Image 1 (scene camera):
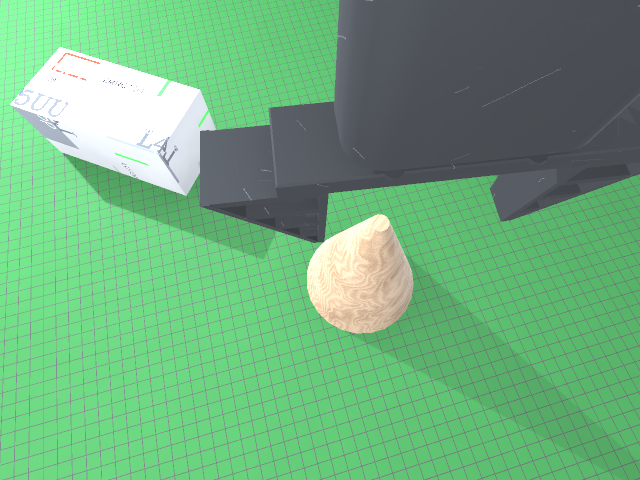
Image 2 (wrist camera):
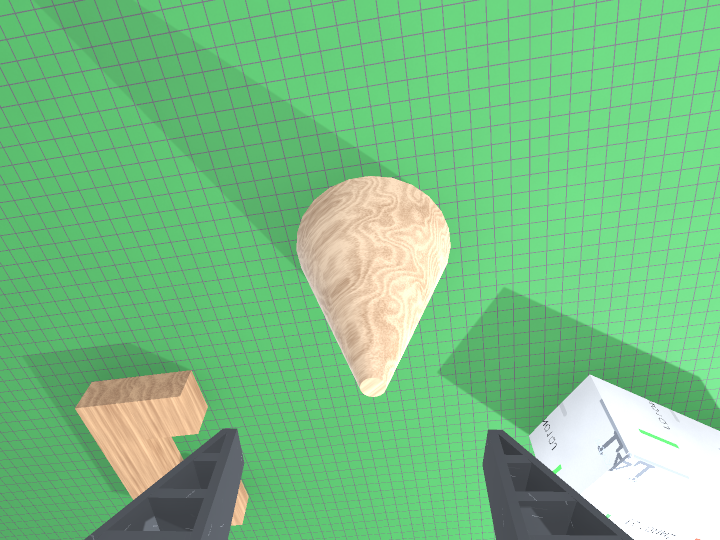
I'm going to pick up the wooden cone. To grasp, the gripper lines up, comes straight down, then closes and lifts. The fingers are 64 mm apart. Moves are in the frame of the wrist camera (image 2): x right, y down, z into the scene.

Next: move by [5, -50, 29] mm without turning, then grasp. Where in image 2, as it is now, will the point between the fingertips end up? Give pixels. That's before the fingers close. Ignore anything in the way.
[376, 257]

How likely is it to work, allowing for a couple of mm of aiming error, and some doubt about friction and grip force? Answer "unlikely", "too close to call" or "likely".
unlikely

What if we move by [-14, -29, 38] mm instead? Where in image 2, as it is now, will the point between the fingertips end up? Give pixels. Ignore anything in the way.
[320, 323]

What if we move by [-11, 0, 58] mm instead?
[331, 394]
